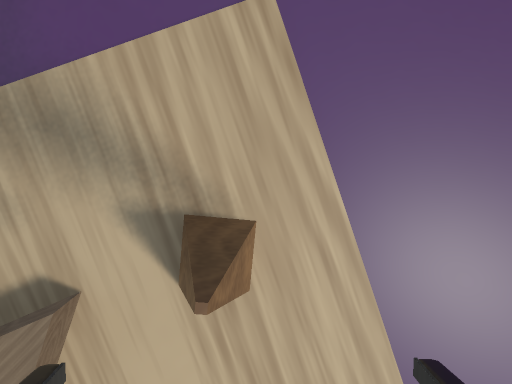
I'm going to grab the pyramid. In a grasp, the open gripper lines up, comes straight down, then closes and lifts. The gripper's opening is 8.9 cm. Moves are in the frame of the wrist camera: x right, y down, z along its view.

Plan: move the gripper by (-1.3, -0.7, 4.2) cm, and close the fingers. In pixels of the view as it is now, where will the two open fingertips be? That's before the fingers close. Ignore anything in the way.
(91, 293) and (329, 292)

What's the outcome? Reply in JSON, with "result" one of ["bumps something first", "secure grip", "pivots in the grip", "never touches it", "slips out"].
{"result": "secure grip"}
